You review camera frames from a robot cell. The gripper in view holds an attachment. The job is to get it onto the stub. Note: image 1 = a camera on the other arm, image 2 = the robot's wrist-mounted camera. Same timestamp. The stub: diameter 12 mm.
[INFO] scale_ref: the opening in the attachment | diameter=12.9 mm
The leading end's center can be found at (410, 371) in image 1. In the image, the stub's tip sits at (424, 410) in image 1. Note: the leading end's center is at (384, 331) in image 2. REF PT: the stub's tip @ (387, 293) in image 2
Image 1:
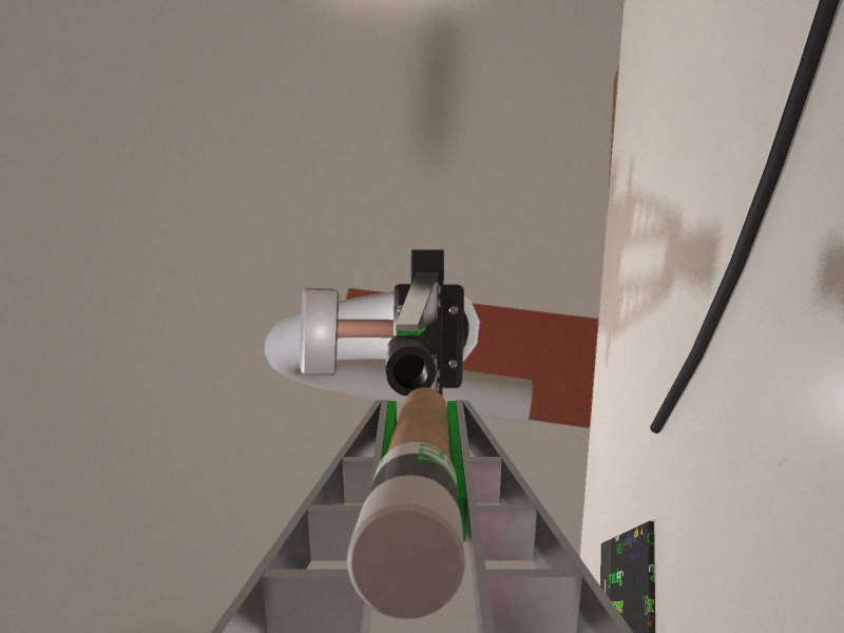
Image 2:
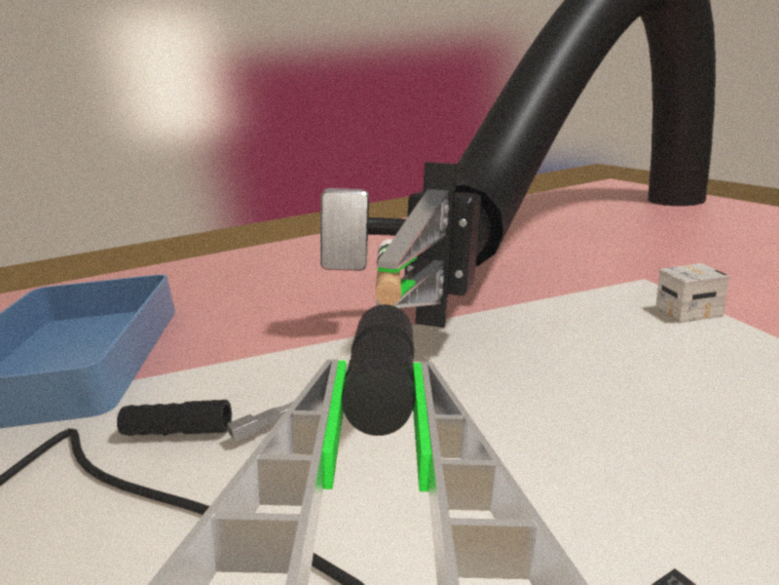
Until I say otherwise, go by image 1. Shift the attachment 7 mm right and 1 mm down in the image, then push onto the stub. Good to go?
No. Tilt the attachment's rear end 5° right, pivoting on its leading end. Then make that move, and slide it straight on.
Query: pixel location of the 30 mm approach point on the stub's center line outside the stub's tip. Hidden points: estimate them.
(427, 390)
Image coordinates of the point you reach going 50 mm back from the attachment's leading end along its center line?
(405, 354)
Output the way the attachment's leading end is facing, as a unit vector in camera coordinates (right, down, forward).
[0.06, 0.07, -1.00]
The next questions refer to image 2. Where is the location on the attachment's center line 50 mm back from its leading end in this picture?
(379, 384)
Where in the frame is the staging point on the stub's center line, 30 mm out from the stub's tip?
(387, 315)
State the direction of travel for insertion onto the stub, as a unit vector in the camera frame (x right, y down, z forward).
[0.01, -0.29, 0.96]
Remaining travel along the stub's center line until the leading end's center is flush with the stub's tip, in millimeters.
65 mm
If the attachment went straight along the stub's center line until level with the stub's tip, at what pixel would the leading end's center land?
(386, 279)
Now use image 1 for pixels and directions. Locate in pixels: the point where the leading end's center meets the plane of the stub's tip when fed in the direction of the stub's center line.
(398, 407)
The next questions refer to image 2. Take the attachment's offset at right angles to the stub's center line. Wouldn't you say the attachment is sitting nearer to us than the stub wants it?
Yes
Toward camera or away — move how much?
7 mm away from the camera.
